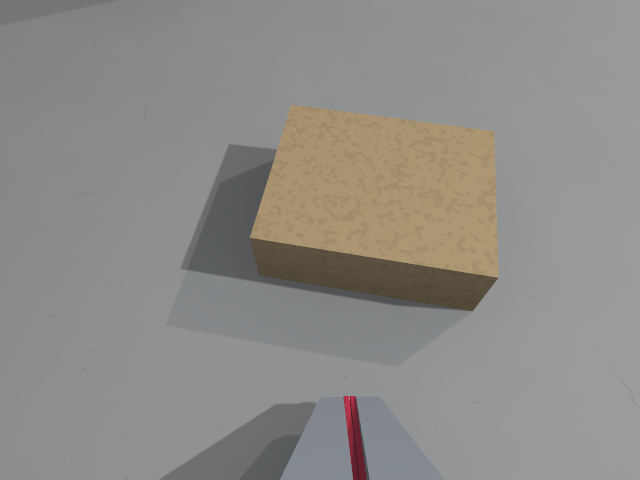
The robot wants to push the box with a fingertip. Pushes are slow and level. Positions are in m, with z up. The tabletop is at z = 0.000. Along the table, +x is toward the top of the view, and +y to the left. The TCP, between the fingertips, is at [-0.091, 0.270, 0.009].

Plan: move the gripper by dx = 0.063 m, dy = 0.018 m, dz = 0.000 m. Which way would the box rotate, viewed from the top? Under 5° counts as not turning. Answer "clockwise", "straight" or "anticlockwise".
clockwise

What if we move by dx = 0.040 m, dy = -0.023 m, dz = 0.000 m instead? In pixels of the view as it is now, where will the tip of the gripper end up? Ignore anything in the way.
[412, 285]
